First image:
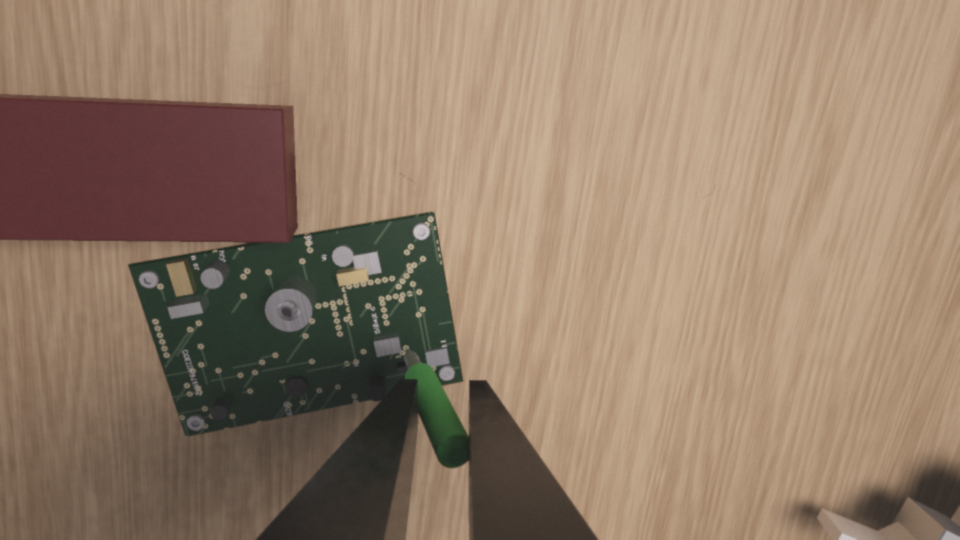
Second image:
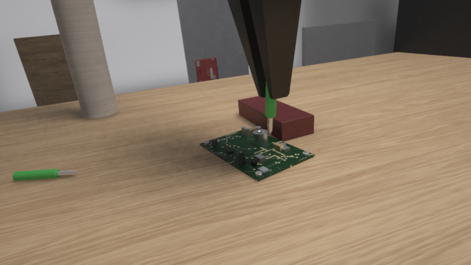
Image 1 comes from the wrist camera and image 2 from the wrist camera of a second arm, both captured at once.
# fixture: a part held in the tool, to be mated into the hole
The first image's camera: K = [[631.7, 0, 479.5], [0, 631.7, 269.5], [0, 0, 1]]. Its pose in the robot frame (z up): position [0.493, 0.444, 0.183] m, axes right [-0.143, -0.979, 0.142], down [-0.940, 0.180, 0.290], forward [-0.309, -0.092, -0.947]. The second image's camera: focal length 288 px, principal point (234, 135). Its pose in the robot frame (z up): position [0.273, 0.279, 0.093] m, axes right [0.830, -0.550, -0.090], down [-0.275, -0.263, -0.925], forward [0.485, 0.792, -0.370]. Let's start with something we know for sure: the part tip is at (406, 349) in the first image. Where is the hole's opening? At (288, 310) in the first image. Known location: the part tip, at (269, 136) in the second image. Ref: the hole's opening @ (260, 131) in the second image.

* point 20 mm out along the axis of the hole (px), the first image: (278, 335)
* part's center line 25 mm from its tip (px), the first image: (424, 385)
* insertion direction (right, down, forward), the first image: [-0.14, -0.29, 0.95]
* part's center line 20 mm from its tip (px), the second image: (270, 114)
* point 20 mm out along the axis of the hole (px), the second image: (259, 111)
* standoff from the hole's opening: 10.0 mm
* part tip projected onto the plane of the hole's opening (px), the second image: (270, 147)
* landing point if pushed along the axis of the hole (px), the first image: (405, 336)
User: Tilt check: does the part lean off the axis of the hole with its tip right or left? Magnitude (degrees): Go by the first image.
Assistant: 9° left
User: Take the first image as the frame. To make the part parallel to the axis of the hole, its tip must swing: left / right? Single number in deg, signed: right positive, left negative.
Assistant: 9
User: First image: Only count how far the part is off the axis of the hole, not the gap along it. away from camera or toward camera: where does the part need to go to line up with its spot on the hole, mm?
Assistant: toward camera, 3.9 mm
